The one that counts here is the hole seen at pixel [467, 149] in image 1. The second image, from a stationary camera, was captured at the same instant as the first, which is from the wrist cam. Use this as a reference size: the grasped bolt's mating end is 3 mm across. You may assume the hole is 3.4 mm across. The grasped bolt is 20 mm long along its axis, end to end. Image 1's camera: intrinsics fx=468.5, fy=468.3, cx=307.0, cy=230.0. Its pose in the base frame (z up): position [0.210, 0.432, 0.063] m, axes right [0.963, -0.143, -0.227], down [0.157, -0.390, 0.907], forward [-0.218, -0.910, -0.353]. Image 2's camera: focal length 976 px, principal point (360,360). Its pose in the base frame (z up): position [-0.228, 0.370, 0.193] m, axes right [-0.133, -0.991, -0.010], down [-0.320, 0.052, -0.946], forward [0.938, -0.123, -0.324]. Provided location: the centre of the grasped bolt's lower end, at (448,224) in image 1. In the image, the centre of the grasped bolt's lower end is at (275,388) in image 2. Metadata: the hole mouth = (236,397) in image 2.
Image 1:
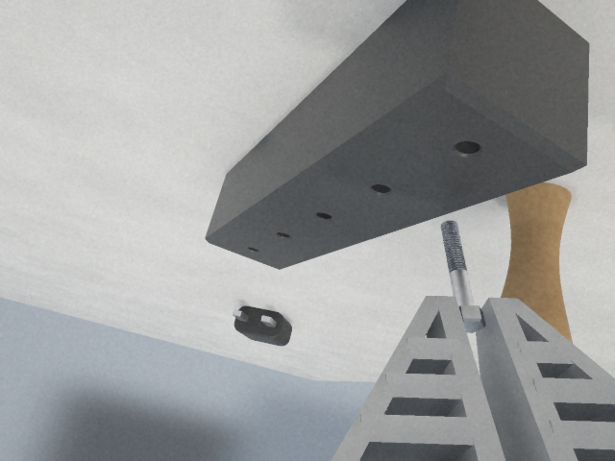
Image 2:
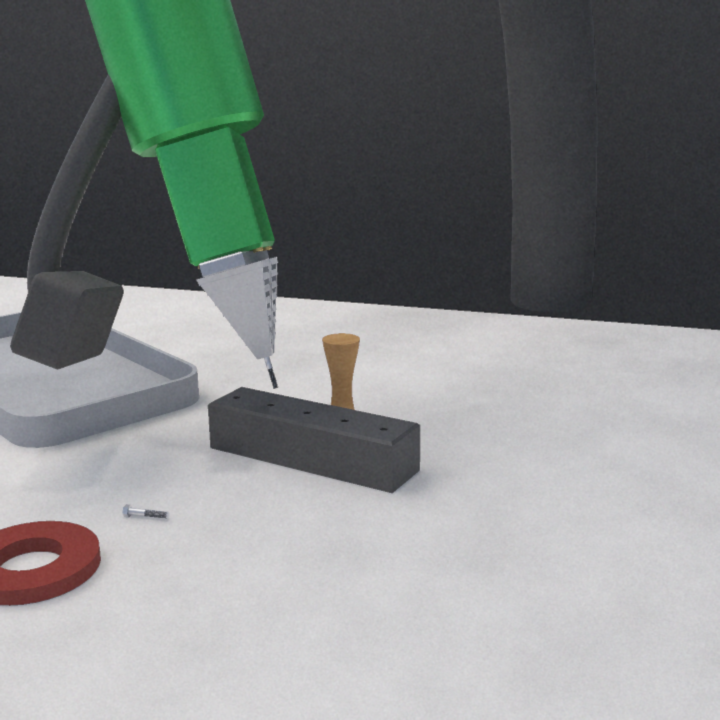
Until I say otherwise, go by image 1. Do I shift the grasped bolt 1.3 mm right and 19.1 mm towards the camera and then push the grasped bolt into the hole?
Not yet. Tilt the grasped bolt's back end 14° left and 13° away from the camera, pivoting on its leading end. Then make that move, and push it straight in.
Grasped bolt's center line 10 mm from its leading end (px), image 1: (458,273)
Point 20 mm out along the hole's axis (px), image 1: (450,282)
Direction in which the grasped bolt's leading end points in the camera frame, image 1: [0.03, -0.80, 0.60]
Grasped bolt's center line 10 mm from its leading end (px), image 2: (270,368)
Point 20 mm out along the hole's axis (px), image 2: (234,358)
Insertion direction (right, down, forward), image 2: [0.01, 0.95, 0.32]
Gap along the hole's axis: 3.4 mm
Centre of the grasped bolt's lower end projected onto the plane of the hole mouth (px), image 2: (276,394)
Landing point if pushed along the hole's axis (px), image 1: (451,207)
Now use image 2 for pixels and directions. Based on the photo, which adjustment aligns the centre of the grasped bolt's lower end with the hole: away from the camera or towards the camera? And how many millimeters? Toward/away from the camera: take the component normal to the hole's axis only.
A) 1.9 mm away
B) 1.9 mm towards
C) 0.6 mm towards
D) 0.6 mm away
C
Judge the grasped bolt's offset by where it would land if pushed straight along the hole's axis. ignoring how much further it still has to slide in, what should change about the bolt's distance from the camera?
make it closer
